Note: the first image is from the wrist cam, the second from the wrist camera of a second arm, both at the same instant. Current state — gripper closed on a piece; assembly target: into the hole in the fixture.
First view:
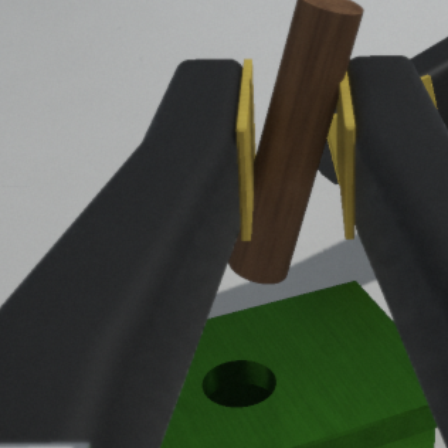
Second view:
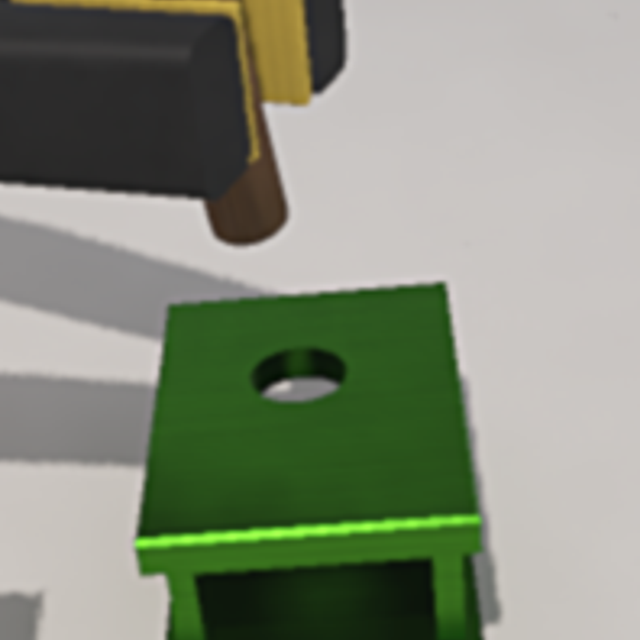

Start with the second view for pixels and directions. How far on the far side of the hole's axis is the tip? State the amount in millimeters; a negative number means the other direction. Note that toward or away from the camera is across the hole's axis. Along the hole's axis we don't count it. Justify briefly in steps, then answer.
The second view: tip at [249, 218], hole at [298, 373]
The first view: tip at [257, 266], hole at [239, 383]
Let g be the gap along the axis, d the offset away from the second view's camera, and s the offset to the right in the second view
s ≈ -3.4 mm
In the second view it looks 17.4 mm out along the axis: 0.84 g + 0.54 d + 0.01 s = 17.4
In the first view it looks 3.5 mm across the axis (right is positive): -0.92 d - 0.4 s = 3.5
Solving: g = 22.3 mm, d = -2.3 mm
Answer: -2.3
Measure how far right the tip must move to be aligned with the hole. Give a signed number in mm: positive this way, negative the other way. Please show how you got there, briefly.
Tip at [249, 218], hole at [298, 373]
Gap along the axis ≈ 22.1 mm
Pushed straight in, it lands at [270, 387]
Its miss has a component of 29.1 px left
Scale that way ≈ 8.54 px/mm
Offset = 29.1 / 8.54 = 3.4 mm
Answer: +3.4
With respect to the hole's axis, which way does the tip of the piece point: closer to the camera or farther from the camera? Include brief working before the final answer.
If it were straight, the piece would be seen about 63° from end-on
It's seen about 49° from end-on
Its top leans 63 - 49 = 14° closer to the camera, so its tip points farther from the camera
Answer: Farther
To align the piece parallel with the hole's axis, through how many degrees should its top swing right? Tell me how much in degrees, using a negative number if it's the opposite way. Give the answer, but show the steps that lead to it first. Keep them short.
Tip at [249, 218]
10 mm back along its center line: [230, 147]
If it were straight, that would be at [238, 133]
The difference has a component of 10.0 px left
At about 9.54 px/mm, that's 10.0 / 9.54 = 1.0 mm
Its top leans asin(1.0 / 10) = 6° that way, so its tip points right
Answer: +6
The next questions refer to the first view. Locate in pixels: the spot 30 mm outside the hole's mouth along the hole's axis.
[231, 213]
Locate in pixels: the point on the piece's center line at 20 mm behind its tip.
[291, 145]
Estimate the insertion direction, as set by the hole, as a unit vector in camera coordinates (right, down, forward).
[0.02, 0.92, 0.39]
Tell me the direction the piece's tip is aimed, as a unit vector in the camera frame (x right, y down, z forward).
[-0.24, 0.90, 0.36]
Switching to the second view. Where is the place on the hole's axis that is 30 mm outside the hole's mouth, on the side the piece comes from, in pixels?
[271, 139]
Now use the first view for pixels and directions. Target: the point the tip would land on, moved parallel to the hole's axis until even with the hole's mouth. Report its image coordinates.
[262, 390]
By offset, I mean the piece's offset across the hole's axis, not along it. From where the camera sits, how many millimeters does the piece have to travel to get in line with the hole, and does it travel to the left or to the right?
3.5 mm, to the left
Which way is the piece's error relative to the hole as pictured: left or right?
Right
